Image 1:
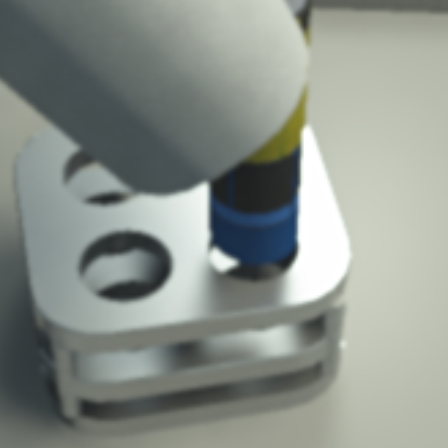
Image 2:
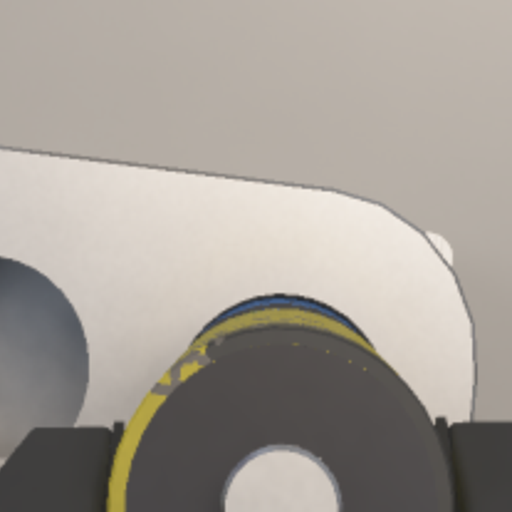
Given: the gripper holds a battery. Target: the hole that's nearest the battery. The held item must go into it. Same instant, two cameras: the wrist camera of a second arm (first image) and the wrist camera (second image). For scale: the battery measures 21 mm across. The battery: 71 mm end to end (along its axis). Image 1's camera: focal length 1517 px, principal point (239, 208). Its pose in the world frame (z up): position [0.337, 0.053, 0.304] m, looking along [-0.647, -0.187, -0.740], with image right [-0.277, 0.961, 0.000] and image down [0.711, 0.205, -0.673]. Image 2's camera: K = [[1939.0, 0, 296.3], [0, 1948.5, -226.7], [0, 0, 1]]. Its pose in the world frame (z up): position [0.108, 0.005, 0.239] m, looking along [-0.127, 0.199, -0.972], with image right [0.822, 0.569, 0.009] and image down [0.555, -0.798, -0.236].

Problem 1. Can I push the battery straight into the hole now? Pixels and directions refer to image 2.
Yes. It's lined up and straight, so slide it straight in.
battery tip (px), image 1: (254, 231)
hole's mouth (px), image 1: (254, 245)
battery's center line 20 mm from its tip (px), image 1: (255, 170)
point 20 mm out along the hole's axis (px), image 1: (255, 186)
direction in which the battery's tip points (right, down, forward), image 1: [0.00, 0.67, 0.74]
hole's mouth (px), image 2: (281, 408)
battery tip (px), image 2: (279, 412)
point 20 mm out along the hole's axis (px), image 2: (281, 426)
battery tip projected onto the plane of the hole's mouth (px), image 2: (279, 408)
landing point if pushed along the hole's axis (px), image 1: (254, 245)
